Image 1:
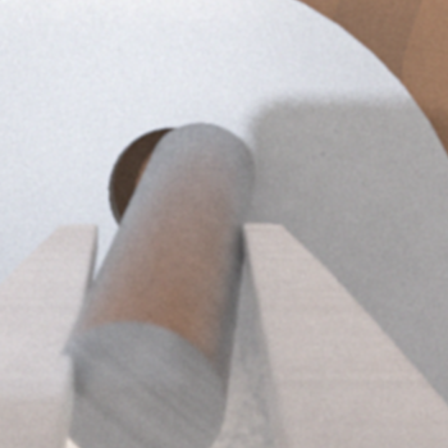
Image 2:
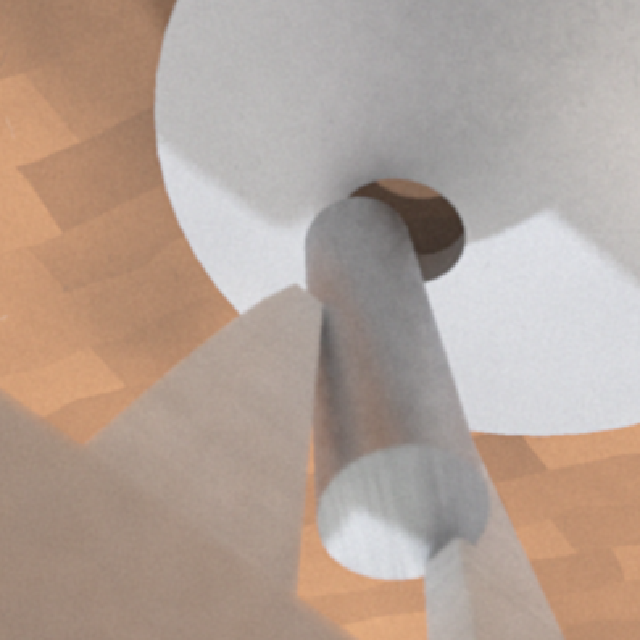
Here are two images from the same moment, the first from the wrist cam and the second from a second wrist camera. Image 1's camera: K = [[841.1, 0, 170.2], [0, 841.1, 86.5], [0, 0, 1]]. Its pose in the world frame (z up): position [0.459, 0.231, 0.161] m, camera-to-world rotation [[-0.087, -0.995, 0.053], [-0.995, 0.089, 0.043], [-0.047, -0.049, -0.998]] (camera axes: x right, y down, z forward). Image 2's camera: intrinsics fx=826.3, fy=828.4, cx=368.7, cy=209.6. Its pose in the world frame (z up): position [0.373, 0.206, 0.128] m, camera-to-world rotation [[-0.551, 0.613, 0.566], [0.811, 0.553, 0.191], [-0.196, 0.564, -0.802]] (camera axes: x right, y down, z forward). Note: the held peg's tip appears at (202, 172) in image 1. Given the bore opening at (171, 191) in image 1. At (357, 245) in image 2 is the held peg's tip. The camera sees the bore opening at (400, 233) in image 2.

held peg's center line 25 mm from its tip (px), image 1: (181, 244)
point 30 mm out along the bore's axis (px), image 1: (161, 208)
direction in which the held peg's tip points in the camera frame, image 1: [0.14, -0.28, 0.95]
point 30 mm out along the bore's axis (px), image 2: (363, 365)
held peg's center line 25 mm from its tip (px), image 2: (372, 331)
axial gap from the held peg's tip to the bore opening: 5 mm
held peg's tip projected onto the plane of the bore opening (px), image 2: (363, 226)
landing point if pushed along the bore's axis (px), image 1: (202, 170)

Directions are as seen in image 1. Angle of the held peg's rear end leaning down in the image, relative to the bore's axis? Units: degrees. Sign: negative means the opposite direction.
18.9

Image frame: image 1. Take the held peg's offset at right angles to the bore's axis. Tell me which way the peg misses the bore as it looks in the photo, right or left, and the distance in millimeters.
Right, 5 millimeters

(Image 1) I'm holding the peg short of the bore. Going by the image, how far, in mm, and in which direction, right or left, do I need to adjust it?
5 mm, left

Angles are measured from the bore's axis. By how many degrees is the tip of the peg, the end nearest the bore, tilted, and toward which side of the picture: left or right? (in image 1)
5.7° to the right

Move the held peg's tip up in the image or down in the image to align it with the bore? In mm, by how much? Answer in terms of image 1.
down, 3 mm

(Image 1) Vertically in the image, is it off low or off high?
High
